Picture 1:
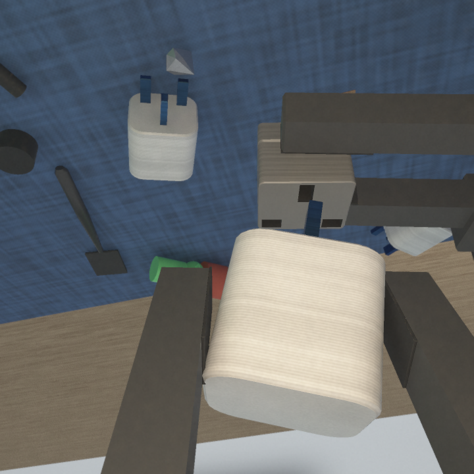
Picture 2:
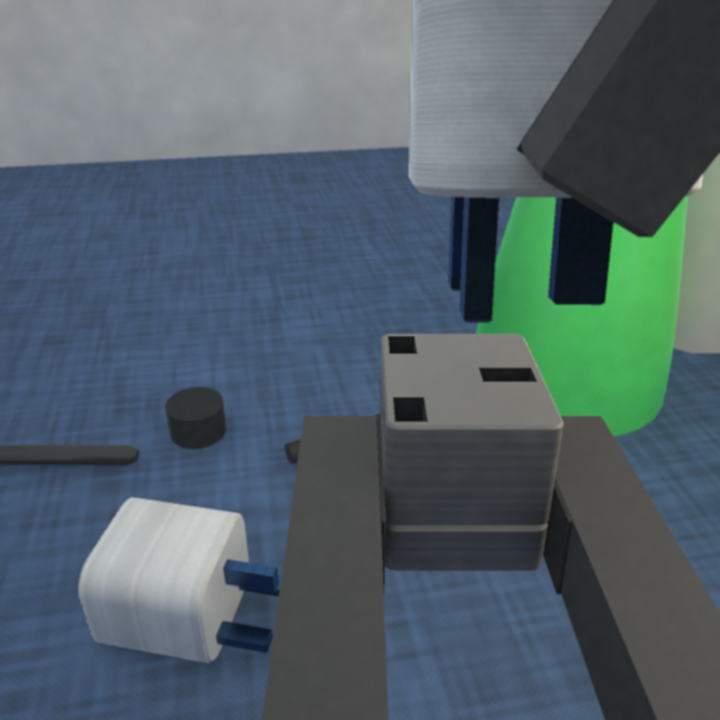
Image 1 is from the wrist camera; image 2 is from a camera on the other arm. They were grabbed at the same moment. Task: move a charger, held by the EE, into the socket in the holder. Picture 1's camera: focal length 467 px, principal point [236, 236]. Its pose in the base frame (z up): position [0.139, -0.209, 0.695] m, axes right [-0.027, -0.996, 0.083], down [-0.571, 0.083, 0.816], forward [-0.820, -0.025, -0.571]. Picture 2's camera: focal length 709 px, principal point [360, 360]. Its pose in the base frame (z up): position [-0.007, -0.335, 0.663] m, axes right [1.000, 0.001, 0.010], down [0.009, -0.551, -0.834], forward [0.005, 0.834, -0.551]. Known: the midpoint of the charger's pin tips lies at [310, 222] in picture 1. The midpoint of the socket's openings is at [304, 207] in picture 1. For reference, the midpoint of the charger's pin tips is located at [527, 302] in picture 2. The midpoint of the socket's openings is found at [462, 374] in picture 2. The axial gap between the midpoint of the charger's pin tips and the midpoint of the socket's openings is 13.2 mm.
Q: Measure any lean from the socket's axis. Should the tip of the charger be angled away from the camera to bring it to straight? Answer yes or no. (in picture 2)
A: yes
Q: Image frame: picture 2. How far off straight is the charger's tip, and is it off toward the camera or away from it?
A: 10°, toward the camera
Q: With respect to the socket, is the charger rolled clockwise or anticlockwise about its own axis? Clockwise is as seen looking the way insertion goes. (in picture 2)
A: Clockwise
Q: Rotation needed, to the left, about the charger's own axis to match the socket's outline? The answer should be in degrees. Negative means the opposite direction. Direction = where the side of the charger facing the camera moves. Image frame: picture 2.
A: -2
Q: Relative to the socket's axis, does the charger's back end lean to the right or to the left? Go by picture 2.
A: Left
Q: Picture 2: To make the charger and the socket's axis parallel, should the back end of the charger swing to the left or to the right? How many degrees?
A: Right, 2°
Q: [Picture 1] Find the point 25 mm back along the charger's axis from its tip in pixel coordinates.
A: [301, 291]
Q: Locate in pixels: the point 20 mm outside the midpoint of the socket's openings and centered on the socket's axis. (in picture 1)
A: [308, 256]
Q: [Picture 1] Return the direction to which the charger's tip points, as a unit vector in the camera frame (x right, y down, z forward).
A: [0.20, -0.81, 0.55]
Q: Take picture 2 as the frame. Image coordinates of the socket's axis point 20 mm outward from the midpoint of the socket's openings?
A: [471, 260]
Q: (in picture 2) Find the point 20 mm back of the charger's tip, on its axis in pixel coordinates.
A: [537, 171]
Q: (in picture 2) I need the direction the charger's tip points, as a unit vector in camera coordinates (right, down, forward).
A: [0.00, 0.96, 0.30]
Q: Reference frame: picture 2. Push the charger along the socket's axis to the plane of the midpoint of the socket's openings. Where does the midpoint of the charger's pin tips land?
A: [518, 375]
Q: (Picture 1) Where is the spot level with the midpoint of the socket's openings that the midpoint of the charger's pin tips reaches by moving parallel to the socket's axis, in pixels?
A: [307, 190]
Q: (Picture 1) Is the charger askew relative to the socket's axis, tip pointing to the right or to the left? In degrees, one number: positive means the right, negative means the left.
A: +11
